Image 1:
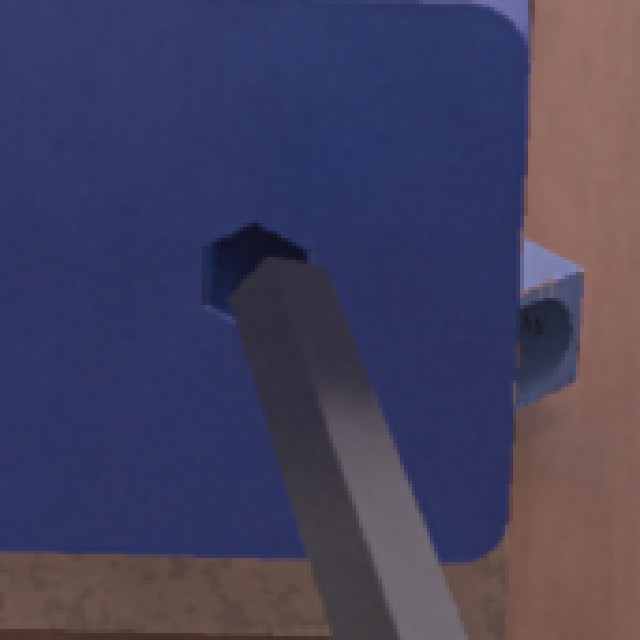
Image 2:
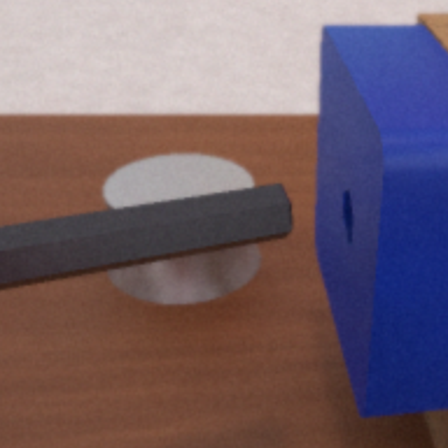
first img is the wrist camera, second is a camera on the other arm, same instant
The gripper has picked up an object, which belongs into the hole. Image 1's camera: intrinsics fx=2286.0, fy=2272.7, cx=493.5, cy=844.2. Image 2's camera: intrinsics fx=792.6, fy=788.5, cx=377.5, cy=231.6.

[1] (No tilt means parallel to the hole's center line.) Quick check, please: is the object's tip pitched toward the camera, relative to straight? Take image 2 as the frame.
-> No
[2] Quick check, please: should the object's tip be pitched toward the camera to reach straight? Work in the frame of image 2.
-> Yes
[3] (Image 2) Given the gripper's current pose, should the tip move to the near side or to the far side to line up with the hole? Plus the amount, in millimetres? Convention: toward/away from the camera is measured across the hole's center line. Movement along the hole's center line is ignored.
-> Far side, 5 mm
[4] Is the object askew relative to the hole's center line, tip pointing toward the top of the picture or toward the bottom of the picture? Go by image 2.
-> Up
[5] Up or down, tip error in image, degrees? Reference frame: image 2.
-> Up 7°
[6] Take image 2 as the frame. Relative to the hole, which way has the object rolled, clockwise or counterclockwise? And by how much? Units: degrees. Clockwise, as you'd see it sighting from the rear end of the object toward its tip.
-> Counterclockwise, 14°
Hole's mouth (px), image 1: (256, 280)
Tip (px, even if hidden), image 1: (284, 304)
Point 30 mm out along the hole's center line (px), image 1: (230, 449)
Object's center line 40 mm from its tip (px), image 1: (371, 558)
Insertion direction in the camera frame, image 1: [0.00, -0.66, 0.75]
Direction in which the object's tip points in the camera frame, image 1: [-0.23, -0.65, 0.72]
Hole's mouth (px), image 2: (347, 217)
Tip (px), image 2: (284, 210)
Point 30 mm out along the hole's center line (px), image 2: (184, 225)
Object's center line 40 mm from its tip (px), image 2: (47, 250)
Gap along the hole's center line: 12 mm
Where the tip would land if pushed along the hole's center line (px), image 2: (352, 207)
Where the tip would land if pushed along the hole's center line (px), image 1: (292, 241)
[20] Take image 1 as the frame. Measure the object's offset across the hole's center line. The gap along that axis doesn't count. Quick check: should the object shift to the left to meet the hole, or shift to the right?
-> It should shift to the left.
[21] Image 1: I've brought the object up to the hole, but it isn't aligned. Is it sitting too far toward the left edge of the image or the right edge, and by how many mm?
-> The right edge, 3 mm
